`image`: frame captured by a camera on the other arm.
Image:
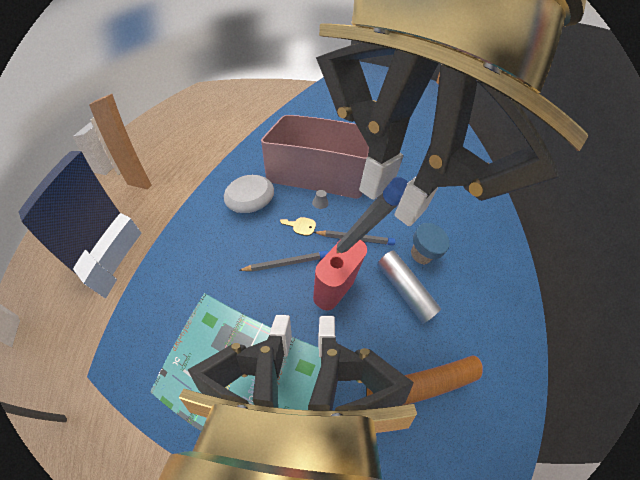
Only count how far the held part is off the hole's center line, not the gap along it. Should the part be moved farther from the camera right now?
No
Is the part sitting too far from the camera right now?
Yes
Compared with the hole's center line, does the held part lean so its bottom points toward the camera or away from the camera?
Away
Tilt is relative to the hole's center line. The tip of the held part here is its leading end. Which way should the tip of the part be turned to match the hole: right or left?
Right
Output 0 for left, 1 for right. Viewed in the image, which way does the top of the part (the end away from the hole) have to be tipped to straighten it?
0
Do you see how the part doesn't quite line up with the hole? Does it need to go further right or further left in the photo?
It needs to go further right.
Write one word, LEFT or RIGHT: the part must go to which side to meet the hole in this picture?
RIGHT
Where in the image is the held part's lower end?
(336, 252)
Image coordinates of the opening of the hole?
(336, 262)
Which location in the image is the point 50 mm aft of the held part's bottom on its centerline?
(357, 232)
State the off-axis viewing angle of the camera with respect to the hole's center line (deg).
31 degrees
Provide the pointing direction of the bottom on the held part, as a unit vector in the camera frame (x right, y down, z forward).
[-0.19, 0.31, 0.93]
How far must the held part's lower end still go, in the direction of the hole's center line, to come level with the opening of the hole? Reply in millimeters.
9.7 mm
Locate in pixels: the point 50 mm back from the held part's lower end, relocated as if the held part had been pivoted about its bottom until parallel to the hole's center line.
(345, 211)
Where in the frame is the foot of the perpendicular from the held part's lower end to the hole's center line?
(338, 256)
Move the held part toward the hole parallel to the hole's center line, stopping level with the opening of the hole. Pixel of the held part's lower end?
(335, 258)
